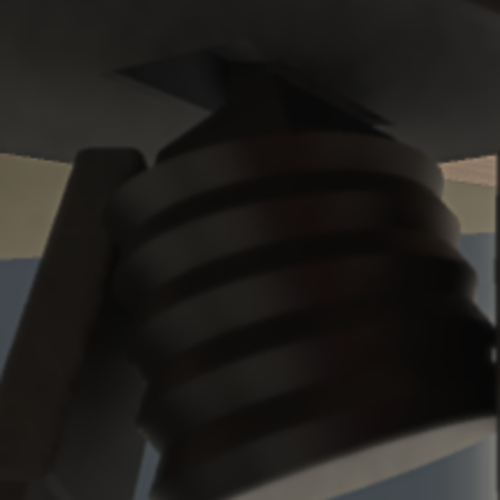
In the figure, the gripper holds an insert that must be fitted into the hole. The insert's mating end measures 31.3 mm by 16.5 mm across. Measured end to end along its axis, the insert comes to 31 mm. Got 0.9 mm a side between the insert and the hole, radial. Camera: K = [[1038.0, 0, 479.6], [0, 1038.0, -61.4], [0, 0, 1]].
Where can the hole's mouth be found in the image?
(246, 95)
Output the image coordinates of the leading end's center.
(275, 138)
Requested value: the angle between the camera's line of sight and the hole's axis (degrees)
76
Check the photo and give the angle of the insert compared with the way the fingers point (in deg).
26
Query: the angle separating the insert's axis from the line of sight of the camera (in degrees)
69
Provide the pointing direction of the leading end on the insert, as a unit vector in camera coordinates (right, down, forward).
[-0.33, -0.82, 0.46]
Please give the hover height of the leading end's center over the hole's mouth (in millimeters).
5.1
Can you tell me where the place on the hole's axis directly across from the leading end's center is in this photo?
(241, 144)
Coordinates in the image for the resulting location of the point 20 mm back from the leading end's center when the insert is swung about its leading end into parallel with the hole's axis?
(257, 354)
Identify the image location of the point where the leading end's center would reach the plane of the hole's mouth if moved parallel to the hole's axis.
(279, 88)
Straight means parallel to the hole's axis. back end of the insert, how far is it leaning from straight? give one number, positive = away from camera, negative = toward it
-11°
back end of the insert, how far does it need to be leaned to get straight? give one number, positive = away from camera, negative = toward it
+11°
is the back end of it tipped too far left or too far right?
right
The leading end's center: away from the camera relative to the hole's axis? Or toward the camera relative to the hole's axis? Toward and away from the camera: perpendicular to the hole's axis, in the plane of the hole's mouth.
toward
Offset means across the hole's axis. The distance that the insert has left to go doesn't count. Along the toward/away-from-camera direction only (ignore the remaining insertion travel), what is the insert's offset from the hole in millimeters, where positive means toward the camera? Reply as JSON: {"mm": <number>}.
{"mm": 3.7}
